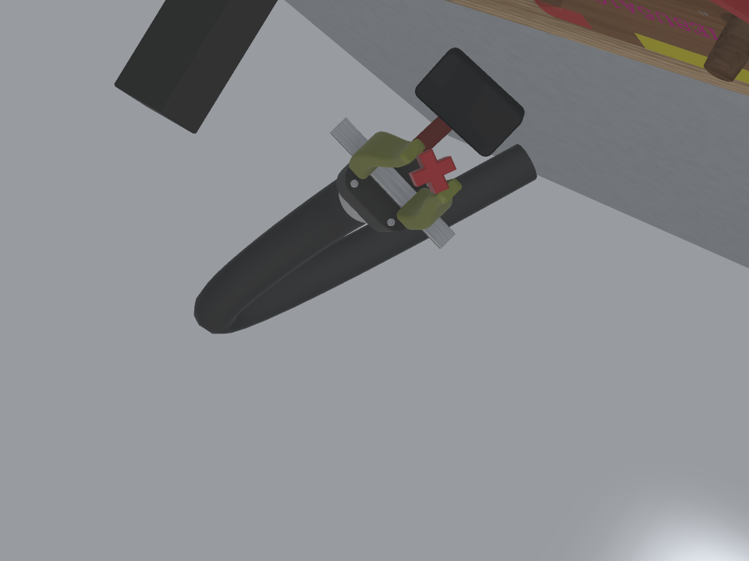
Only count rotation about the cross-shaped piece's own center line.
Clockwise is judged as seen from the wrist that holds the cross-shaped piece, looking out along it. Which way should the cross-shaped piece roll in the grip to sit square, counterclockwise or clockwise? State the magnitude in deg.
clockwise, 19 degrees
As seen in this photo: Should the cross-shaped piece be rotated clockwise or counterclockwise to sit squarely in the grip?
counterclockwise
